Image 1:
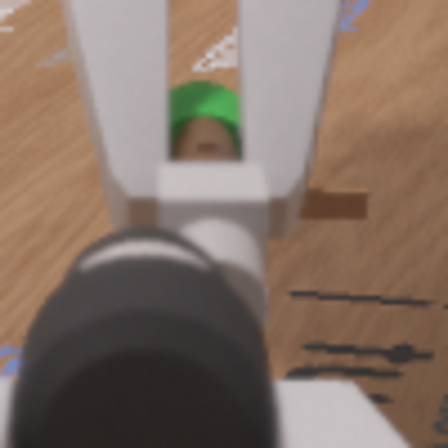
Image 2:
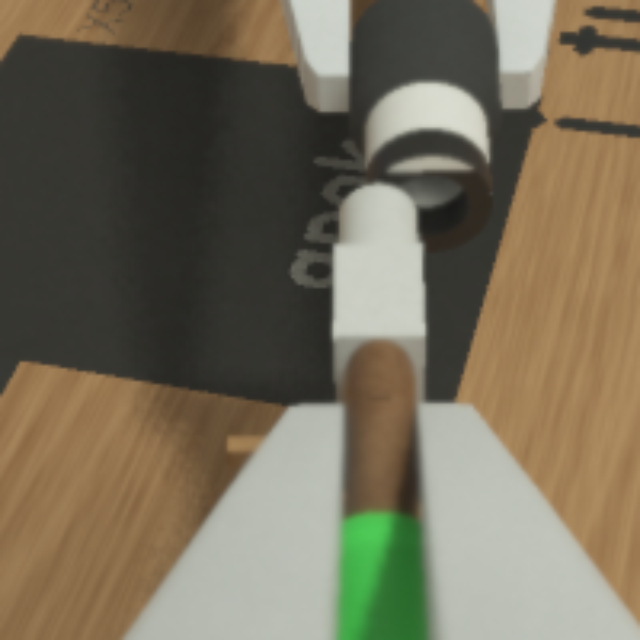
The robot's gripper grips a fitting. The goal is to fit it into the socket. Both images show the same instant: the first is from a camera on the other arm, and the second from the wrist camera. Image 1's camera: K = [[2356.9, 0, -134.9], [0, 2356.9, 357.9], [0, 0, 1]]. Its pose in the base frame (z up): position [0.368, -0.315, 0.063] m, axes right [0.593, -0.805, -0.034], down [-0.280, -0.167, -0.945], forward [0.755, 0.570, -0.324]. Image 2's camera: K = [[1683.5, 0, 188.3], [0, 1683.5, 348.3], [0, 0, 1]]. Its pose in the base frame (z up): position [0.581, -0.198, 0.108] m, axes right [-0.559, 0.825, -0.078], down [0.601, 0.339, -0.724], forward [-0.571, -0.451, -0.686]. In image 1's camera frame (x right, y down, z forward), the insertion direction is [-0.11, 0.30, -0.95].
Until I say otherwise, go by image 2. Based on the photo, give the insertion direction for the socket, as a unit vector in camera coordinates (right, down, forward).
[0.07, -0.71, 0.70]
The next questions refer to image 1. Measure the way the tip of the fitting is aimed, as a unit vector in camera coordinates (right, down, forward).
[-0.11, 0.30, -0.95]
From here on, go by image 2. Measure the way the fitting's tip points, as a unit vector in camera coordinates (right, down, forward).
[0.07, -0.71, 0.70]
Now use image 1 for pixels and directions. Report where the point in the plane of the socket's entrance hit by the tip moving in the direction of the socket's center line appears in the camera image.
(216, 312)
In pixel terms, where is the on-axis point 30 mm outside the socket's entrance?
(144, 193)
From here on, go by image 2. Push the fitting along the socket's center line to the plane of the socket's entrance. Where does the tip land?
(377, 206)
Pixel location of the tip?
(377, 212)
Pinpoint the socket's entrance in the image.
(429, 206)
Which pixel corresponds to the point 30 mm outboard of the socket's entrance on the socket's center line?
(441, 483)
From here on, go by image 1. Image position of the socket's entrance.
(144, 312)
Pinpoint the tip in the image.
(216, 308)
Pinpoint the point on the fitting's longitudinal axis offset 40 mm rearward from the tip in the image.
(201, 160)
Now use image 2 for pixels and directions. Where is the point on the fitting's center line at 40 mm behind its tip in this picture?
(382, 606)
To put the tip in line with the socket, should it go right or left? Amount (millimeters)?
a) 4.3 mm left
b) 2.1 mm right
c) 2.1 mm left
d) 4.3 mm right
d
